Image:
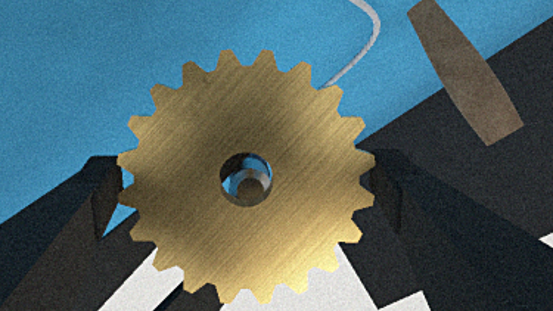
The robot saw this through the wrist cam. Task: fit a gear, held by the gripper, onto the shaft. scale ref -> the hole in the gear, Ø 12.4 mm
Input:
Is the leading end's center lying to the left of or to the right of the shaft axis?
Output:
Left

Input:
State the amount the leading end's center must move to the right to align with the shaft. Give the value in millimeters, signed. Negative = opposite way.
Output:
1.1

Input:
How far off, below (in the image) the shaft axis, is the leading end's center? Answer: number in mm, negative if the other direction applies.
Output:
-4.6

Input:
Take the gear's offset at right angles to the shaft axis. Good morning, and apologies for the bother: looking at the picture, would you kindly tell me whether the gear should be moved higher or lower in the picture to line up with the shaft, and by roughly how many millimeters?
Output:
Lower, by 4.6 mm
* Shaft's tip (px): (250, 191)
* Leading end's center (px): (245, 174)
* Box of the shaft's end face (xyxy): [236, 177, 264, 204]
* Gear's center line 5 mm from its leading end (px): (245, 177)
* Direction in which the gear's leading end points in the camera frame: [0.00, -0.12, 0.99]
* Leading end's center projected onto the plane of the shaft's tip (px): (245, 172)
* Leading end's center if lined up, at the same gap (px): (250, 193)
